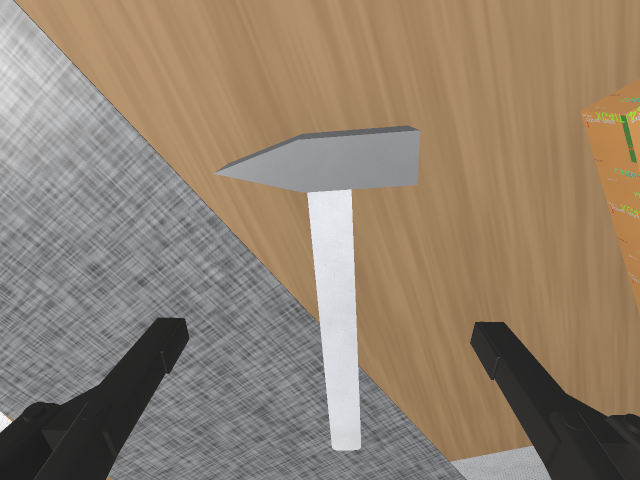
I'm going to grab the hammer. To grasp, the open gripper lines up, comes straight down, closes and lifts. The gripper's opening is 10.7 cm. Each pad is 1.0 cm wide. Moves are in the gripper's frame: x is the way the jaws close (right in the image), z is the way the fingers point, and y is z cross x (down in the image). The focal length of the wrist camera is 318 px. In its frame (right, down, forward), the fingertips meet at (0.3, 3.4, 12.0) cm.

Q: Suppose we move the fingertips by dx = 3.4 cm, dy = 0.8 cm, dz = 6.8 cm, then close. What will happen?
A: It swings in the fingers, since they grip too far from its center of mass.

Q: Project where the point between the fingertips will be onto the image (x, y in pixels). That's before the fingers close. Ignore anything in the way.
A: (387, 262)

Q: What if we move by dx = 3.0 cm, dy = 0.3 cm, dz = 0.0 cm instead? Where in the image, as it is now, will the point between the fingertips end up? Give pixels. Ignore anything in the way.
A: (406, 336)

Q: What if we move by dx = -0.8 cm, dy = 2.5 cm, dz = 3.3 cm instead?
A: (312, 325)

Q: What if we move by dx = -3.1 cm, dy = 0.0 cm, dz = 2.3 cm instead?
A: (258, 294)

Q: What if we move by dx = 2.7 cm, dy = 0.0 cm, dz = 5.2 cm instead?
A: (380, 264)

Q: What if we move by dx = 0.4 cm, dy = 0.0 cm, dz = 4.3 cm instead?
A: (337, 272)

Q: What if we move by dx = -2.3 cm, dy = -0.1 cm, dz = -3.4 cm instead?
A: (246, 409)

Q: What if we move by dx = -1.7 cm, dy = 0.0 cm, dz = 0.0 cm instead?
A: (283, 329)

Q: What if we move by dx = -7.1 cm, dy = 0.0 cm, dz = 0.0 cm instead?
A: (143, 327)
